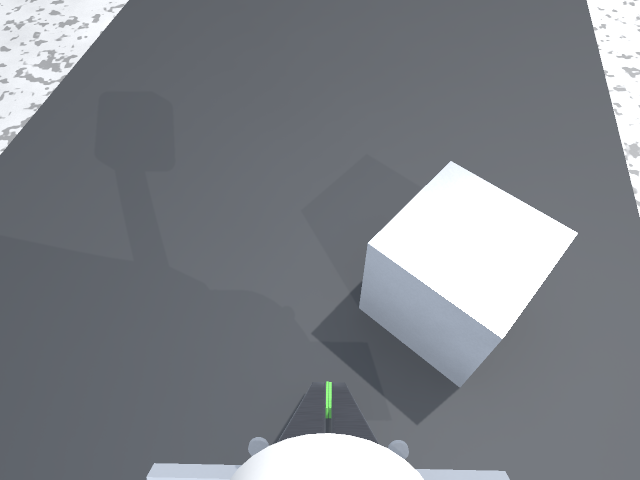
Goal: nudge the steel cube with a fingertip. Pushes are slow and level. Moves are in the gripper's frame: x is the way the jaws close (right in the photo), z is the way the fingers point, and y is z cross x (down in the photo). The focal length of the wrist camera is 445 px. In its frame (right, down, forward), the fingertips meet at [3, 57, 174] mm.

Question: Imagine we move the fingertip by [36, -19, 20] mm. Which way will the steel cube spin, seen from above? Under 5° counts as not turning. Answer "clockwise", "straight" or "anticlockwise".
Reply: straight

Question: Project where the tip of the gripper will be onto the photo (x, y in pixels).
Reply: [414, 322]
